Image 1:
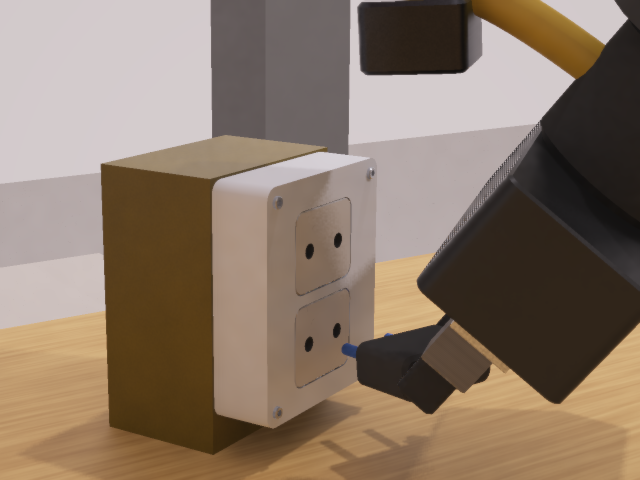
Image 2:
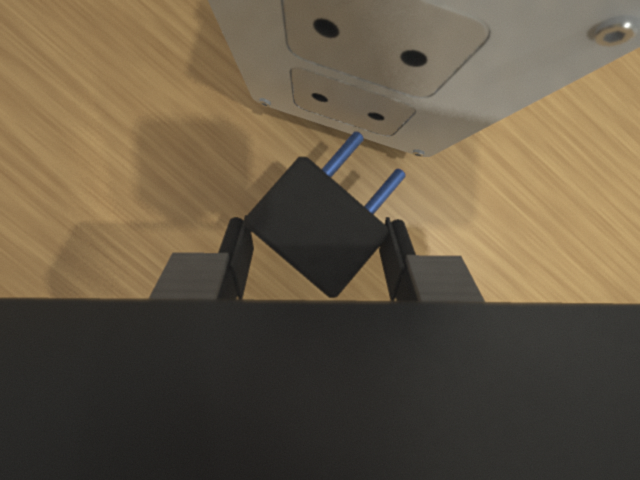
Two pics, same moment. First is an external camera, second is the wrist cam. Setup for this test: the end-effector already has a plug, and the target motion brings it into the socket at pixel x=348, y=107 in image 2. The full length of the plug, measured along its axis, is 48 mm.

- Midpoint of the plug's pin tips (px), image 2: (380, 153)

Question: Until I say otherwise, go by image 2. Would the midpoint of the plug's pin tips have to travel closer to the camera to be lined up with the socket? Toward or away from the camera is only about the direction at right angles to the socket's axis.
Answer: Yes

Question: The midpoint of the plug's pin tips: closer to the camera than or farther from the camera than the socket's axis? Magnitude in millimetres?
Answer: Farther, 6 mm

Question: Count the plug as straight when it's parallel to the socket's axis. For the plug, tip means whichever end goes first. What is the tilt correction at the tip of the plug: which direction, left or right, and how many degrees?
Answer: Left, 23°

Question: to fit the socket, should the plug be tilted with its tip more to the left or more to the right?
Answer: left

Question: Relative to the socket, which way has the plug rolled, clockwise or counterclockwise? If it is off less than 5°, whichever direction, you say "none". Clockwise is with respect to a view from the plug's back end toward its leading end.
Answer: none

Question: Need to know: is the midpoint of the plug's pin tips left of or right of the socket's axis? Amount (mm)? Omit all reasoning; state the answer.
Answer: Right, 15 mm

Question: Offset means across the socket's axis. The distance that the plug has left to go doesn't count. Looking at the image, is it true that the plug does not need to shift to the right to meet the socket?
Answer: Yes
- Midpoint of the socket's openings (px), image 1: (323, 337)
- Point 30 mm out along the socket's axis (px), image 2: (320, 197)

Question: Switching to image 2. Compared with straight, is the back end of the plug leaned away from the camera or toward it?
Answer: Toward the camera

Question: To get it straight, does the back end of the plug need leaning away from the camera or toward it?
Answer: Away from the camera
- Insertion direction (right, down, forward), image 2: [0.30, -0.95, -0.05]
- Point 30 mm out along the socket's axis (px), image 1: (395, 352)
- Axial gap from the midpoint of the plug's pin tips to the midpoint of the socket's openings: 9 mm
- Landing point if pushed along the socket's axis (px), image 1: (344, 339)
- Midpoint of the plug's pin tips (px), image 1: (366, 343)
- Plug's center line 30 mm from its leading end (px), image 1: (416, 359)
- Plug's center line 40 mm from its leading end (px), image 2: (303, 242)
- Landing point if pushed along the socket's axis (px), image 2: (389, 127)
